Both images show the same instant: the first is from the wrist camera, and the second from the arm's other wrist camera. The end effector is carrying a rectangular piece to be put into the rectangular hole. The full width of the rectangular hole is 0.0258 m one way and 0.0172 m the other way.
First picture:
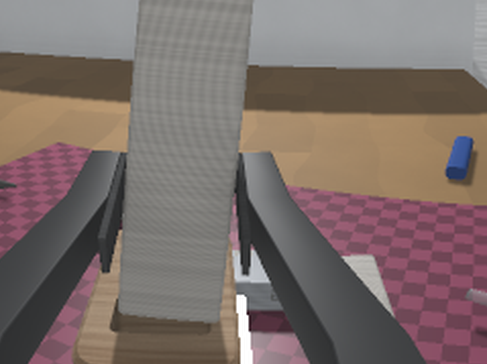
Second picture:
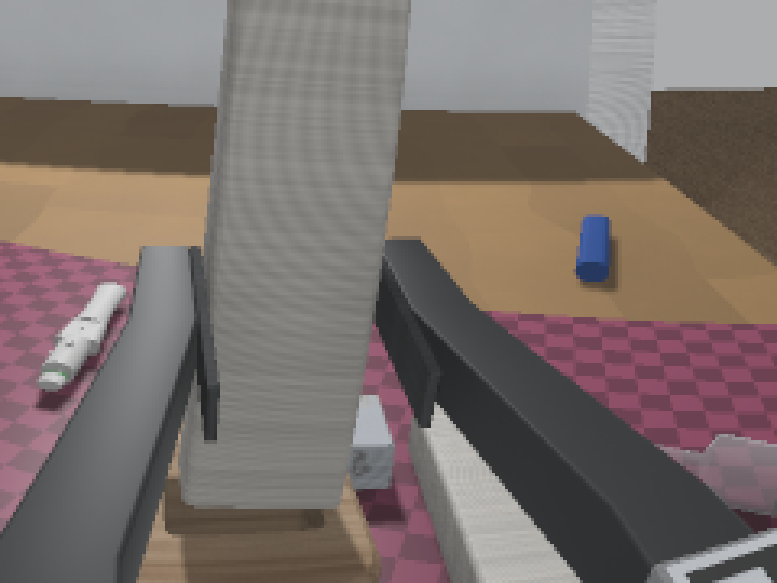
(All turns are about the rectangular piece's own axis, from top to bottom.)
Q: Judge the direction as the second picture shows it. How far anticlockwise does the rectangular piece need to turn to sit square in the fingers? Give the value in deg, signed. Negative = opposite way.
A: 0
